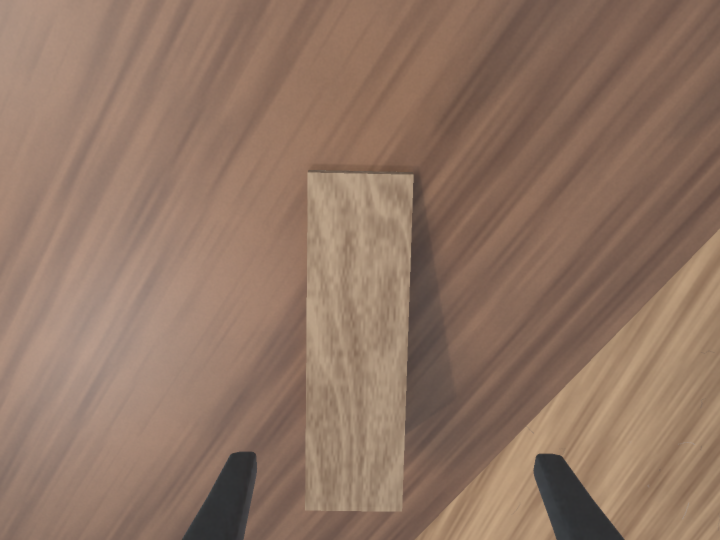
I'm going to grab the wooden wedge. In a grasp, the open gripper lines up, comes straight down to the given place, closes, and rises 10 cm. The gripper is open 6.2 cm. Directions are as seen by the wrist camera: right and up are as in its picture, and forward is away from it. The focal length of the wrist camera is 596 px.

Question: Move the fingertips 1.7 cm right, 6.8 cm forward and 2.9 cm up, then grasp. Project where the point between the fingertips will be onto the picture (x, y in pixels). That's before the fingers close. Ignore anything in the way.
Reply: (435, 310)

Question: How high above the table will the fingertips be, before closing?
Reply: 0.9 cm

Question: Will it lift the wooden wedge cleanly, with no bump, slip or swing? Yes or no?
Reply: No

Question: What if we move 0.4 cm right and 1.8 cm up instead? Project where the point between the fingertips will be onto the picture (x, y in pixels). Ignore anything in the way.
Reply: (412, 384)

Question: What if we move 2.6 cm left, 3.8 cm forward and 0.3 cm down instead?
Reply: (295, 430)

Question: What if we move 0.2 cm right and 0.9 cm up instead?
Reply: (406, 421)

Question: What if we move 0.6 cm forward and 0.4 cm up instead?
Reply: (394, 437)

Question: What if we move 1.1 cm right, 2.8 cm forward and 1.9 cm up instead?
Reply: (429, 358)

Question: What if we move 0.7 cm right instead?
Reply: (428, 462)

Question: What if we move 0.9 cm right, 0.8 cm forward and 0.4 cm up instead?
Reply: (433, 433)
